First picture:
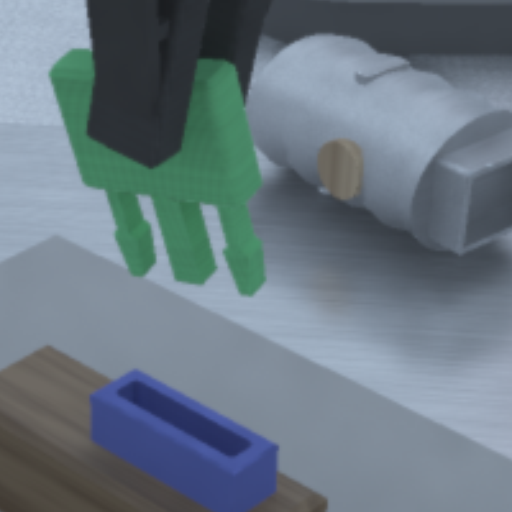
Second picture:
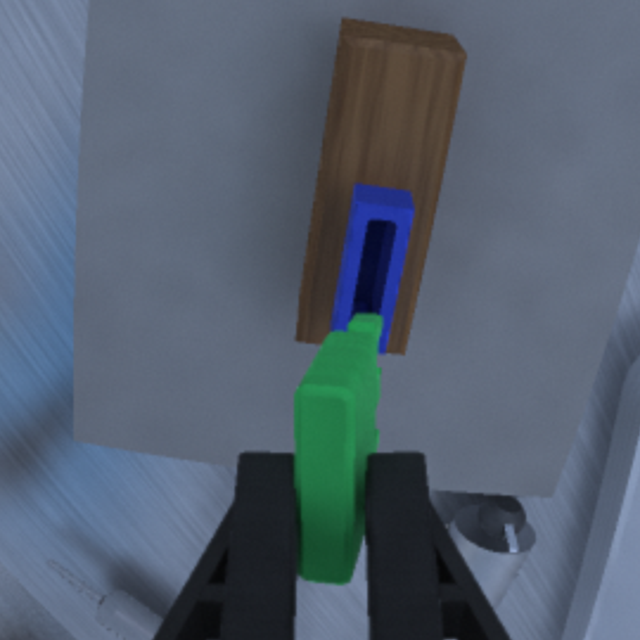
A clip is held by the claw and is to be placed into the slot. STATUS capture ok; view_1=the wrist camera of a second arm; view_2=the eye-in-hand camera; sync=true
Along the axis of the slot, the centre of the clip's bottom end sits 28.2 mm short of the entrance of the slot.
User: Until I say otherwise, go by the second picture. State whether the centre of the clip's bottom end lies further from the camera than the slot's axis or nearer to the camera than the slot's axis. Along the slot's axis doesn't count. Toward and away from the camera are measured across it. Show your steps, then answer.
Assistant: The second picture: leading end at (367, 379), slot at (371, 282)
The first picture: leading end at (197, 277), slot at (182, 417)
Let g be the gap along the axis, d the offset away from the second picture's camera, and s the offset to the right in the second picture
s ≈ -1.8 mm
In the second picture it looks 15.5 mm out along the axis: 0.46 g + 0.89 d + 0.01 s = 15.5
In the first picture it looks 21.2 mm out along the axis: 0.81 g - 0.28 d + 0.51 s = 21.2
Solving: g = 28.3 mm, d = 2.8 mm
So: further

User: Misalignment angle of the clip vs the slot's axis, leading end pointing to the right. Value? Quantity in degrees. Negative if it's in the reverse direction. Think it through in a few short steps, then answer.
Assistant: Leading end at (367, 379)
30 mm back along its center line: (333, 469)
If it were straight, that would be at (375, 504)
The difference has a component of 39.0 px to the left
At about 7.74 px/mm, that's 39.0 / 7.74 = 5.0 mm
Its tail end leans asin(5.0 / 30) = 10° that way, so its leading end points to the right
So: 10

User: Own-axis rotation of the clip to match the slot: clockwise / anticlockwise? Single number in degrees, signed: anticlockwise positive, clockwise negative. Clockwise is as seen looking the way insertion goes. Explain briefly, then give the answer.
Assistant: Across its leading end, its midline runs from (354, 378) to (381, 380)
Matched to the slot, that would run from (354, 376) to (381, 382)
So it's rolled about 9° anticlockwise
So: -9

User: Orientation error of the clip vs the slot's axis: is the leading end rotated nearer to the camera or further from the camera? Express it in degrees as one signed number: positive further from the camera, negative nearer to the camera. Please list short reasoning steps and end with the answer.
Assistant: Leading end at (367, 379)
30 mm back along its center line: (333, 469)
If it were straight, that would be at (375, 504)
The difference has a component of 32.8 px nearer to the camera
At about 5.71 px/mm, that's 32.8 / 5.71 = 5.7 mm
Its tail end leans asin(5.7 / 30) = 11° that way, so its leading end points further from the camera
So: 11
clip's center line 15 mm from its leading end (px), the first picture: (173, 194)
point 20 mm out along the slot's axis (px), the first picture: (184, 312)
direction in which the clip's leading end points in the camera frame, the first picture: [0.26, 0.76, 0.59]
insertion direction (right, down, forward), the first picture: [0.01, 0.82, 0.58]
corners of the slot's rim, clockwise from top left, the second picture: (368, 217), (398, 221), (374, 343), (345, 339)
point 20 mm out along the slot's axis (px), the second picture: (375, 337)
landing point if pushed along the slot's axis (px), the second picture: (362, 297)
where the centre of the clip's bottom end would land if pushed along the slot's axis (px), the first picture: (192, 428)

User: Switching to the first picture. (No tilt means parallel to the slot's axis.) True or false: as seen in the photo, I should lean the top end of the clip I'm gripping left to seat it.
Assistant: False

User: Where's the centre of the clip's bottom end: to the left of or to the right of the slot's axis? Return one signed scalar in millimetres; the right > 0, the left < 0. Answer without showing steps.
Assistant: 1.7
